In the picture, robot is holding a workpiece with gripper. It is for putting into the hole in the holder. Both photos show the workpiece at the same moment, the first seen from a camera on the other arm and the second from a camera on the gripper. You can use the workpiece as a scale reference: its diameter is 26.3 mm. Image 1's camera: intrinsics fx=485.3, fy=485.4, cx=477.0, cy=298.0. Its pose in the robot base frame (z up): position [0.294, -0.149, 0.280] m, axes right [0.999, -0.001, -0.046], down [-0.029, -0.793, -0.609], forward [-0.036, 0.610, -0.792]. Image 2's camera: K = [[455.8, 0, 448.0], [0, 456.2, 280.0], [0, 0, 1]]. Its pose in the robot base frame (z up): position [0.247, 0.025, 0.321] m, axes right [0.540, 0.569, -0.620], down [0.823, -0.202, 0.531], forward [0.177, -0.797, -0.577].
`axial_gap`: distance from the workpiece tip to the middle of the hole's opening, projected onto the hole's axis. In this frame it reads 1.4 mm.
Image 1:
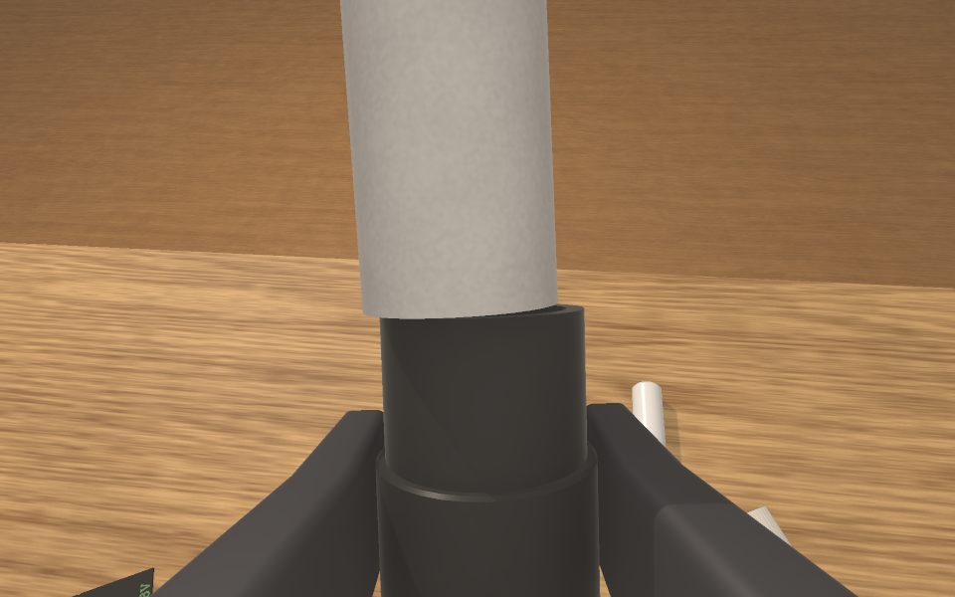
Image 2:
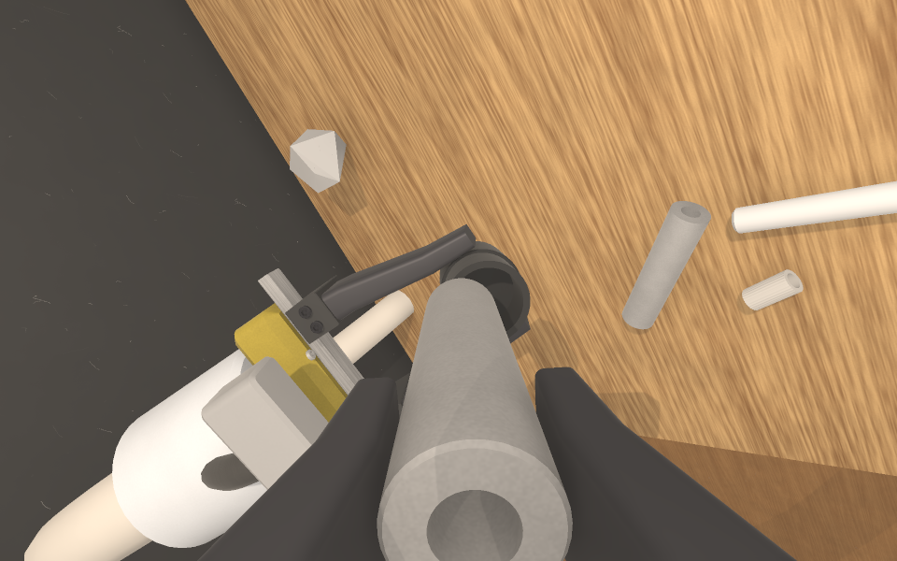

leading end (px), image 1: (460, 305)
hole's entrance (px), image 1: (481, 309)
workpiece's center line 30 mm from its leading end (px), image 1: (448, 79)
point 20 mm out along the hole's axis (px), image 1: (477, 182)
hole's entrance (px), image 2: (488, 302)
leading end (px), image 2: (461, 312)
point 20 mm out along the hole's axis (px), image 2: (495, 317)
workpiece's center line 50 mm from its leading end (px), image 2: (464, 363)
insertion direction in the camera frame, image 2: [-0.03, -0.19, 0.98]
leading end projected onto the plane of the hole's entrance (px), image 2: (460, 312)
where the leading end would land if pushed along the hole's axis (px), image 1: (461, 315)
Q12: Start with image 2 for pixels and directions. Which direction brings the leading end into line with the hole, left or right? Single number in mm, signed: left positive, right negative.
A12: -10.7
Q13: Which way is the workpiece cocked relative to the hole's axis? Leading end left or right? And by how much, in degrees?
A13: right, 2°
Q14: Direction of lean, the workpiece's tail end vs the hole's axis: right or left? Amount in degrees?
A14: left, 2°
